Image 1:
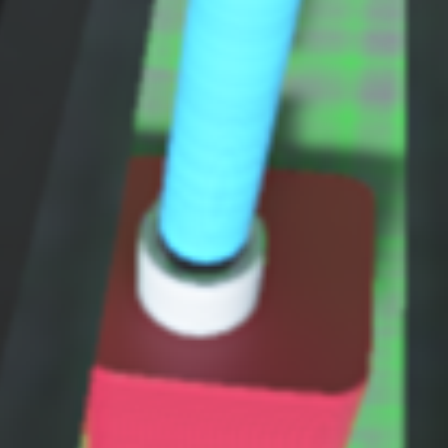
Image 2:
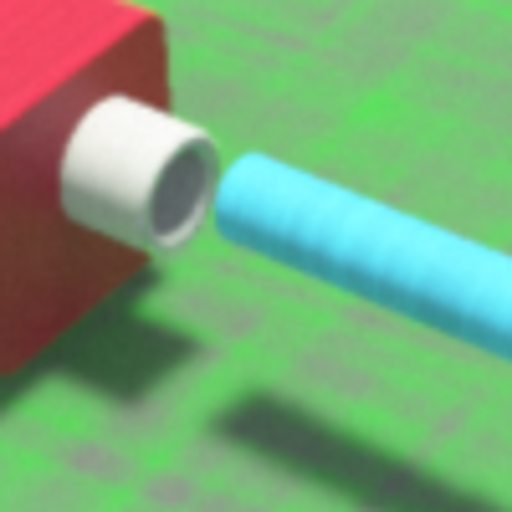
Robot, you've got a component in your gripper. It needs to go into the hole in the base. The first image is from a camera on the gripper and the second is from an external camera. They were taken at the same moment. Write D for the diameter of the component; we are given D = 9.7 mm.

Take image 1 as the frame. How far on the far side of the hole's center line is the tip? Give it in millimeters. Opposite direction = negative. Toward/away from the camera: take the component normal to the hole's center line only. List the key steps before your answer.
Image 1: tip at (205, 222), hole at (203, 236)
Image 2: tip at (242, 198), hole at (182, 194)
Let g be the gap along the axis, d the offset away from image 1's camera, and s the offset to the right in image 1
s ≈ 0.1 mm
In image 1 it looks 1.7 mm out along the axis: 0.52 g + 0.85 d = 1.7
In image 2 it looks 6.0 mm out along the axis: 0.86 g + 0.35 d - 0.36 s = 6.0
Solving: g = 8.3 mm, d = -3.1 mm
Final answer: -3.1
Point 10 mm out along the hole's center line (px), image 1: (207, 190)
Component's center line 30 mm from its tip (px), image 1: (232, 67)
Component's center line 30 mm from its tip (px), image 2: (472, 294)
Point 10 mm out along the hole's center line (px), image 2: (257, 226)
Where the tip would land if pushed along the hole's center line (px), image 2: (180, 172)
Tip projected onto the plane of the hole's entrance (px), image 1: (201, 259)

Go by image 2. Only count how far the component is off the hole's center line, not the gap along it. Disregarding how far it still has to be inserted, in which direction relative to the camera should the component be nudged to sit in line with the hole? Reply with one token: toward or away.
away
